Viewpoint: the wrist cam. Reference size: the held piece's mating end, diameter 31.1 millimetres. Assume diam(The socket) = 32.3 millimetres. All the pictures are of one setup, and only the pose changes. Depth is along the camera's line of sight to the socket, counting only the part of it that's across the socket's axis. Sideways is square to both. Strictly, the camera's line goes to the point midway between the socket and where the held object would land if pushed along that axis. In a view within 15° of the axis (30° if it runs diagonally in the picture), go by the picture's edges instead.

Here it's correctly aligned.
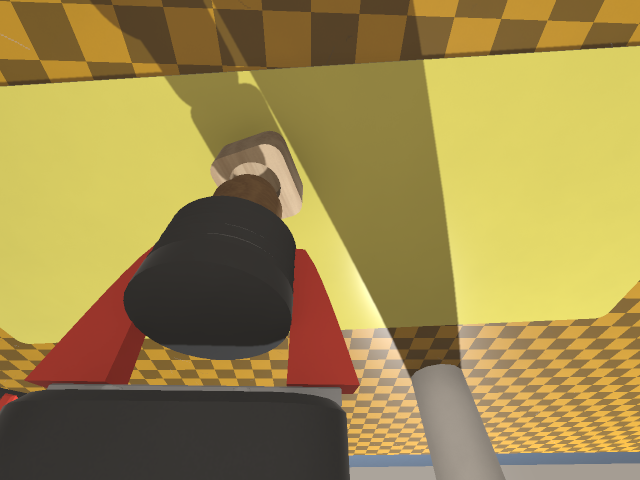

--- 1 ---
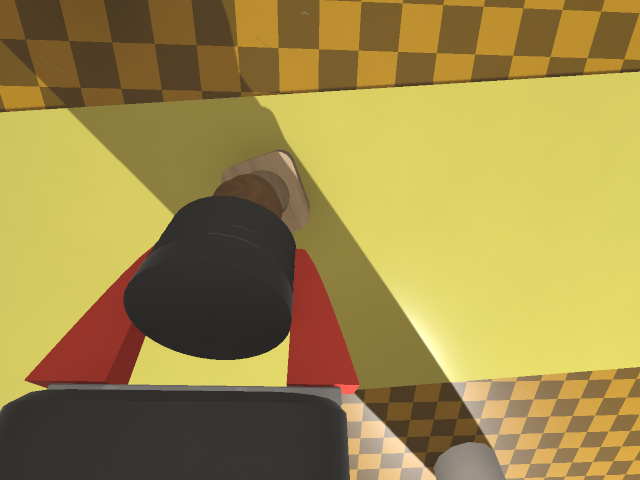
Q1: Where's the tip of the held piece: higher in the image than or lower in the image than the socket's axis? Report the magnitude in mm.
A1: 1.8 mm higher
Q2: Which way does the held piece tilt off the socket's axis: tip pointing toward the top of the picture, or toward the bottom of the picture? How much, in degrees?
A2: 19 deg up
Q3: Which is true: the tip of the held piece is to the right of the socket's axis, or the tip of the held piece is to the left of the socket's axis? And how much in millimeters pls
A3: 5.5 mm left
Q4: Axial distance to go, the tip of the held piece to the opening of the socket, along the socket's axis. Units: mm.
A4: Hard to tell when looking along the axis: probably 0 to 17 mm. A look from the side would settle it.

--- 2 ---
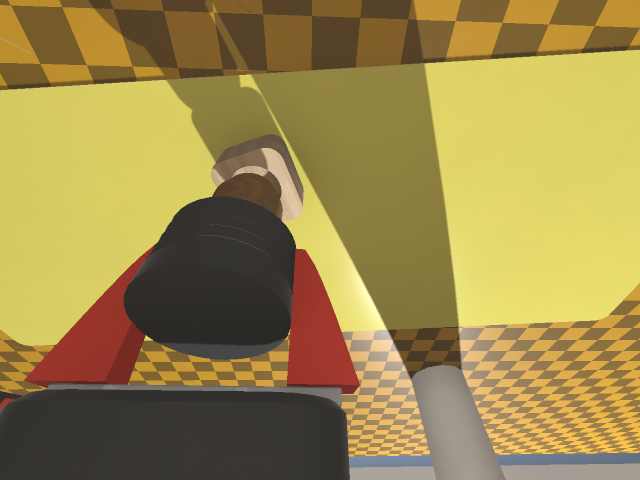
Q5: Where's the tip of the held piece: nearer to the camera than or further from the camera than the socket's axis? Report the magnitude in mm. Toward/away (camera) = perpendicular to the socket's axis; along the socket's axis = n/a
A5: 2.3 mm nearer
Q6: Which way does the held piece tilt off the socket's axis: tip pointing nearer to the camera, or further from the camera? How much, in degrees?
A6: 1 deg nearer
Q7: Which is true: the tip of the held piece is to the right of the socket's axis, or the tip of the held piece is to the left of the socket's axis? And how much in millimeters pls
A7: 0.9 mm left
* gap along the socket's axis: 11.2 mm

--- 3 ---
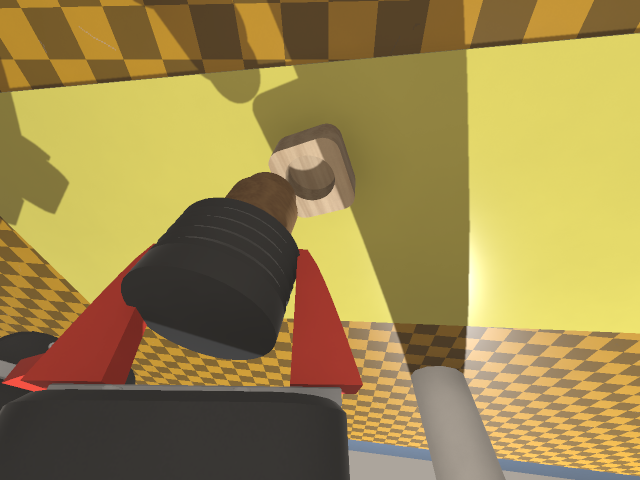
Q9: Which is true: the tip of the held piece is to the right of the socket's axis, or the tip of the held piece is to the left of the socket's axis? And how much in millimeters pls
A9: 19.0 mm left
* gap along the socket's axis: 22.2 mm

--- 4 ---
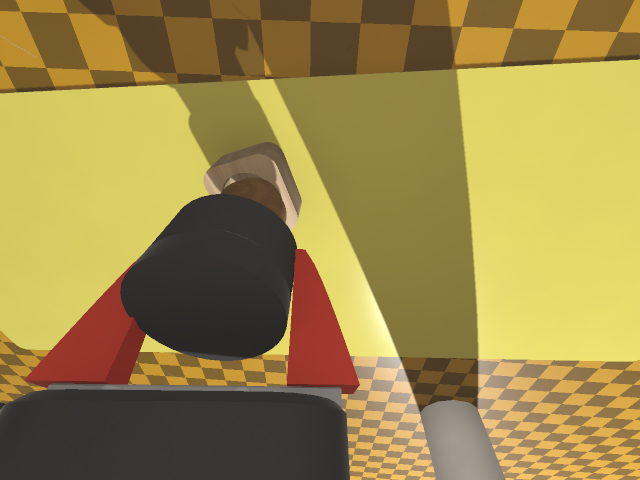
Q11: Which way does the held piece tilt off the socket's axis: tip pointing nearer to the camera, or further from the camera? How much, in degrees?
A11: 0 deg
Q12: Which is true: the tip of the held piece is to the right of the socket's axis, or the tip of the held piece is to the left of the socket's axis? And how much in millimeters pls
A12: 5.0 mm right
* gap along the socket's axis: 1.2 mm

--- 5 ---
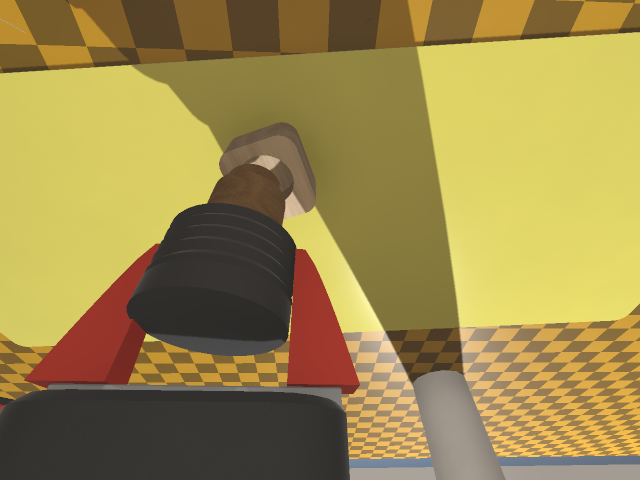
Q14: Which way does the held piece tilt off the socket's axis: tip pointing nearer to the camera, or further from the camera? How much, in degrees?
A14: 10 deg nearer
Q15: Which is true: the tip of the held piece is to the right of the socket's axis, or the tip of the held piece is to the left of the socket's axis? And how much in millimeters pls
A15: 5.6 mm left
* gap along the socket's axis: 5.4 mm

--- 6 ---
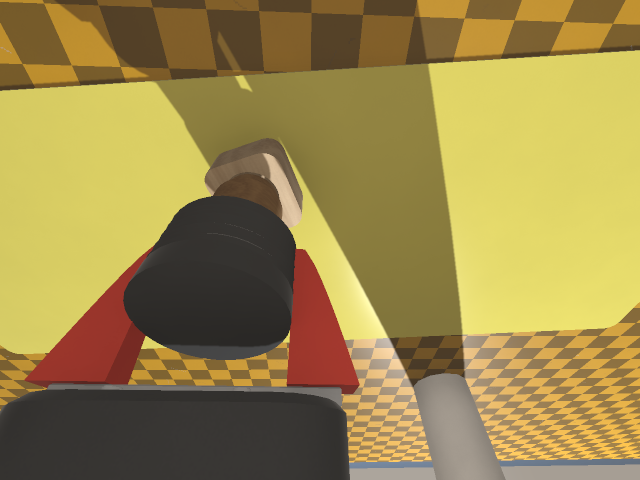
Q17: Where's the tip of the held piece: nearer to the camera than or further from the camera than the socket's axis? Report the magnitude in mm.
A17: 0.2 mm nearer
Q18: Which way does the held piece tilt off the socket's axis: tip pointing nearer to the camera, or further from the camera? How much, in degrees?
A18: 0 deg
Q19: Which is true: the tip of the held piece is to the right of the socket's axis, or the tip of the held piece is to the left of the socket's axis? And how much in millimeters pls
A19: 0.1 mm left
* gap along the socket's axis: 0.2 mm

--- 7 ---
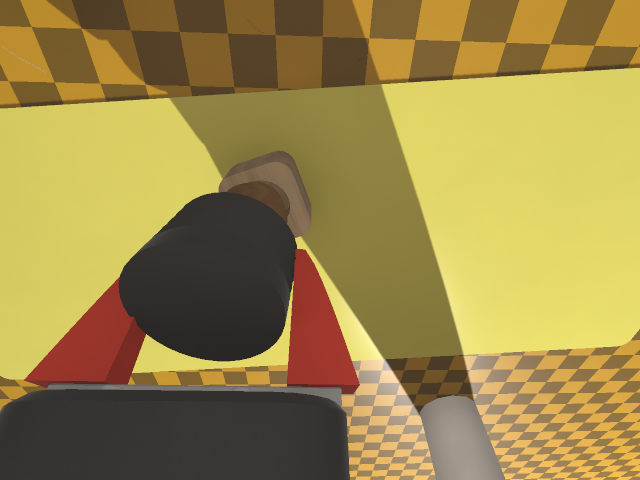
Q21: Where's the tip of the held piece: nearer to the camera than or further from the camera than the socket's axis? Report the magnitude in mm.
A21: 0.2 mm nearer
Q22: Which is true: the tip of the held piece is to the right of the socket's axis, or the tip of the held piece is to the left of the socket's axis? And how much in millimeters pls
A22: 2.7 mm left
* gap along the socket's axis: 1.6 mm
